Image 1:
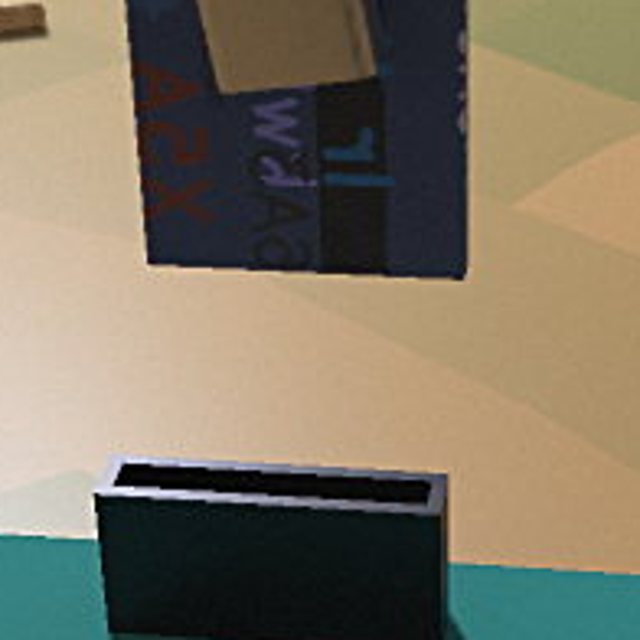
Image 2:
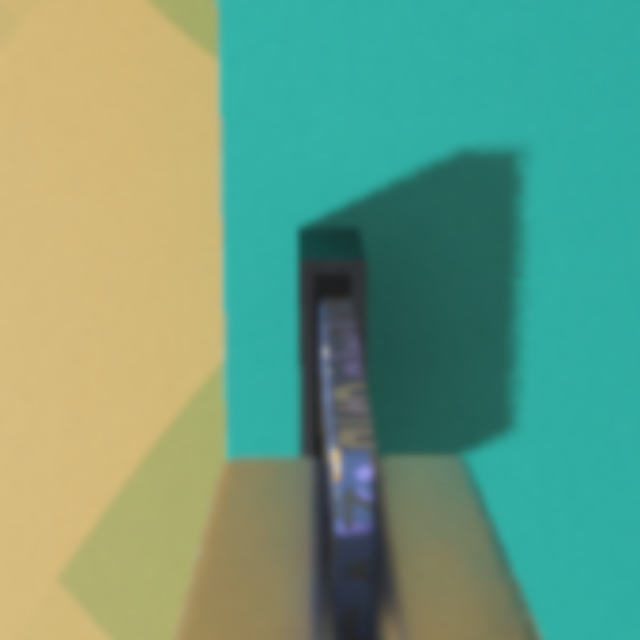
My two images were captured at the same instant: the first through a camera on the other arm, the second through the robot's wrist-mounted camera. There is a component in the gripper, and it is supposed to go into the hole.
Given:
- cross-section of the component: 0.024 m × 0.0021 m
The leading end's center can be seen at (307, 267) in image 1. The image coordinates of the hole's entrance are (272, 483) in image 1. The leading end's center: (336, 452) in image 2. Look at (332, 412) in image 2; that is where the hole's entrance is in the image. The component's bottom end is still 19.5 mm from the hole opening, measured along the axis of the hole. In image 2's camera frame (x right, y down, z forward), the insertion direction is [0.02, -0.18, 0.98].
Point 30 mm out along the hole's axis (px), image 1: (253, 137)
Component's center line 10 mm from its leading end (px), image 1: (302, 145)
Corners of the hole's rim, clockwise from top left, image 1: (122, 462), (432, 481), (427, 505), (112, 486)
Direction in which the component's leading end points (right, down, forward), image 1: [0.01, 0.86, 0.51]
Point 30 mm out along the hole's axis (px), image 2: (344, 551)
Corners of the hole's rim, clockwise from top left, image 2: (312, 273), (352, 273), (351, 543), (313, 544)
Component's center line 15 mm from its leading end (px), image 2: (343, 531)
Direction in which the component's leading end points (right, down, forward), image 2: [0.02, -0.18, 0.98]
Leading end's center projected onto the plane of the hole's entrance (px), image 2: (330, 375)
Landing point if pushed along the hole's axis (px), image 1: (315, 484)

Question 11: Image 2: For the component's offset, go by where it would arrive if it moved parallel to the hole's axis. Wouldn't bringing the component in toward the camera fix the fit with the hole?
No

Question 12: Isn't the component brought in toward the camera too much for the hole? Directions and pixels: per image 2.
Yes
